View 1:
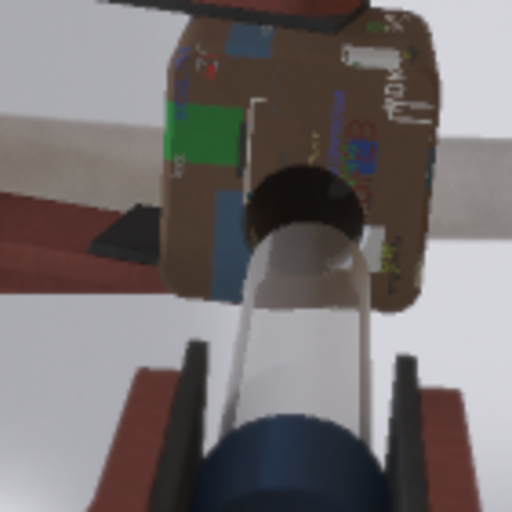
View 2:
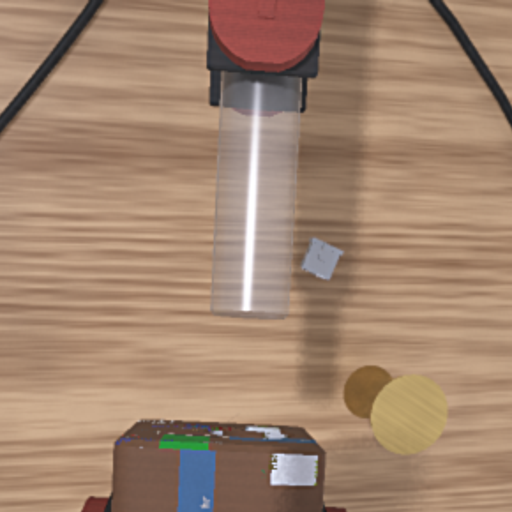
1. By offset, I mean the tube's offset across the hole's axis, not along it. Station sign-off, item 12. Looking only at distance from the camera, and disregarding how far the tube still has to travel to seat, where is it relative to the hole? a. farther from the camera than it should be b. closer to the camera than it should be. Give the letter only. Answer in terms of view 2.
a
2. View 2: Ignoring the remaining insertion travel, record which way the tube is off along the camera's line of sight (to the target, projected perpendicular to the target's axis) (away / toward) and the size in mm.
Away, 1.2 mm
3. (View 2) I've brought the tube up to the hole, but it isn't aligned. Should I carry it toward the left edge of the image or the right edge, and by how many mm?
The right edge, 1.5 mm
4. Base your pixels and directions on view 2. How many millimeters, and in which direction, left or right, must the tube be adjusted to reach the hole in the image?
1.5 mm, right
